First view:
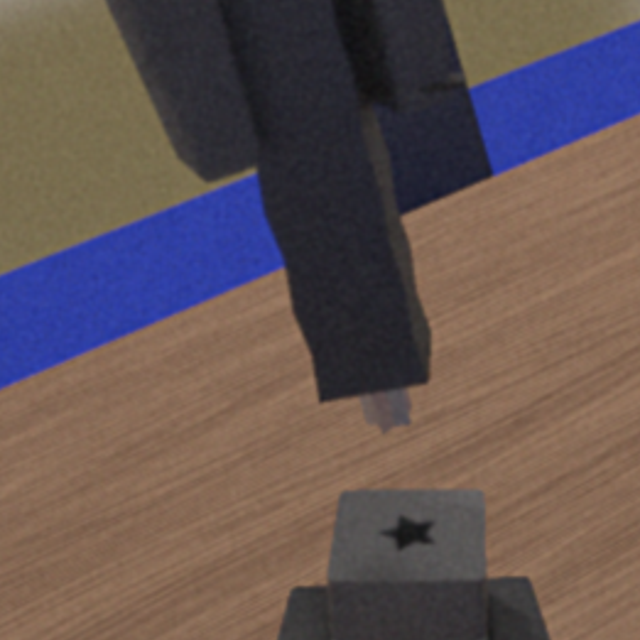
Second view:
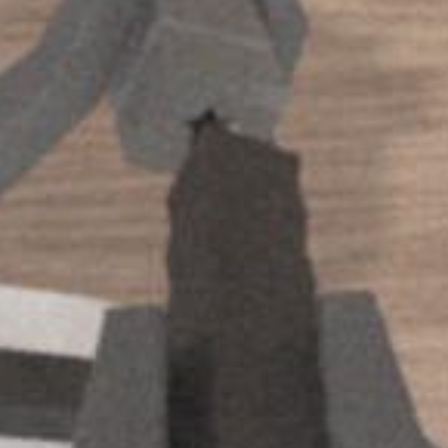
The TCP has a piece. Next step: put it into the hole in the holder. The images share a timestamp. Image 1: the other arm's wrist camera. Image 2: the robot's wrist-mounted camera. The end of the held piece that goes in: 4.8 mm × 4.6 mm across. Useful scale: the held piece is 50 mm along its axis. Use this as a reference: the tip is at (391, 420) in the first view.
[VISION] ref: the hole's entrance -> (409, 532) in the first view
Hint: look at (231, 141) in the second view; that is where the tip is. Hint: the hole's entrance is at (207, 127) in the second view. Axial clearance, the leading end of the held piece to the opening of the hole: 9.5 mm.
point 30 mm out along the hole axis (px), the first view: (401, 249)
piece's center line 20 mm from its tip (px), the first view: (342, 236)
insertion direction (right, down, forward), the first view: [0.00, 0.92, 0.40]
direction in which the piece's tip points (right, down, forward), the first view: [0.20, 0.90, 0.40]
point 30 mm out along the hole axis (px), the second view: (270, 322)
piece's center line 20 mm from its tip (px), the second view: (237, 265)
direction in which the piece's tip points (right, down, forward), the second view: [-0.08, -0.42, 0.90]
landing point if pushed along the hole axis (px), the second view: (212, 87)
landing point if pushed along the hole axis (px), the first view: (394, 501)
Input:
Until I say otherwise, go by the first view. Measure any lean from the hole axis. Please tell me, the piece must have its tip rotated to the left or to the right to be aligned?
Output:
To the left.
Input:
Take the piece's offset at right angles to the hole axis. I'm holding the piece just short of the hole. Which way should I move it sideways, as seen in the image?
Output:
Right.
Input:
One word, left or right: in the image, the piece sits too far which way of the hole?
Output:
left
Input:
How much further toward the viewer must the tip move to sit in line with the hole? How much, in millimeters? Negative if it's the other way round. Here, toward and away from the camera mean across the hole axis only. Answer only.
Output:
5.2
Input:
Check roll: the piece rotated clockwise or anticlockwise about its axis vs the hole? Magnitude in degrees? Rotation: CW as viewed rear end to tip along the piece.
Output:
0°
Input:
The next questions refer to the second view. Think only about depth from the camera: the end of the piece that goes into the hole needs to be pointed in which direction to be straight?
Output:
Toward the camera
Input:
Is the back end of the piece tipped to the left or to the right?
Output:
left
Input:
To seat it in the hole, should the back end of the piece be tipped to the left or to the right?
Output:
right
